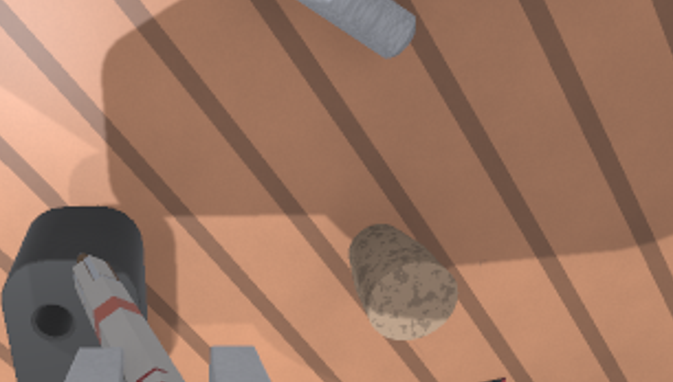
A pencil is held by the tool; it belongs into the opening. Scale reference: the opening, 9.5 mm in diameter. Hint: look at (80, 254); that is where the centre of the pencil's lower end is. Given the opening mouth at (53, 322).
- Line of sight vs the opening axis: 32 degrees
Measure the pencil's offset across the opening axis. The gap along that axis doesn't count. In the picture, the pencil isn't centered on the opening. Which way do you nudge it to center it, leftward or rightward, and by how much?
Leftward, 2.2 mm
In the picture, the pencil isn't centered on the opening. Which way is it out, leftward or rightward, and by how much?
Rightward, 2.2 mm
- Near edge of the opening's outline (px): (57, 307)
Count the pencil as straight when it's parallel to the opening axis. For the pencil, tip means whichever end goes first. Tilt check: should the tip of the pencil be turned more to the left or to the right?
right
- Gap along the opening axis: 1.2 mm
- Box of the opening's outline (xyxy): [34, 306, 72, 338]
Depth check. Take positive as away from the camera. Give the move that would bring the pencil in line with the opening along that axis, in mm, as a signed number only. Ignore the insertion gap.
+21.0
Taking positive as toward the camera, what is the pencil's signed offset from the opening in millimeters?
+21.0 mm
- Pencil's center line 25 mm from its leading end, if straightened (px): (68, 305)
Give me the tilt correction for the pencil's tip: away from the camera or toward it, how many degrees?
Toward the camera, 11°
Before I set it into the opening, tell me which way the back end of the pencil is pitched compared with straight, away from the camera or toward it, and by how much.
Toward the camera by 11°
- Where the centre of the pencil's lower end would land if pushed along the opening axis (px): (81, 252)
